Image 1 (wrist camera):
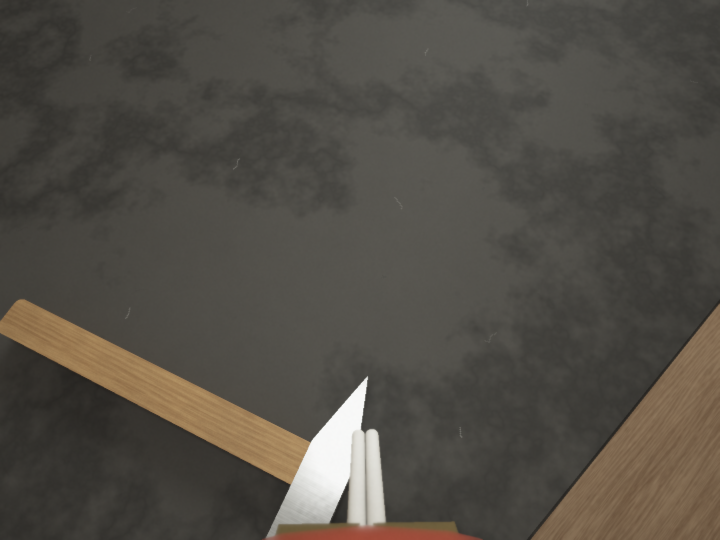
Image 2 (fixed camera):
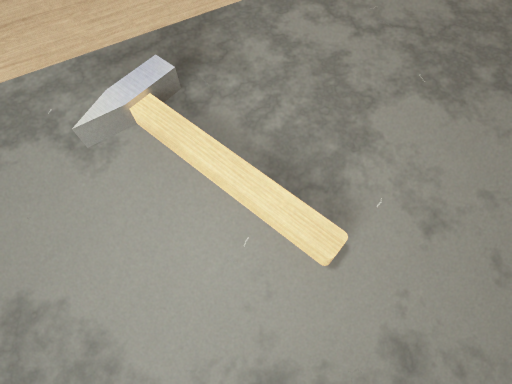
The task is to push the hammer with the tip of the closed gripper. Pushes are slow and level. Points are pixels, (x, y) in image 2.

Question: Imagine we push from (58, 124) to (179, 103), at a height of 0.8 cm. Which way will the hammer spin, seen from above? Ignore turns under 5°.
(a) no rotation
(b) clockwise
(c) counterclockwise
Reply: c
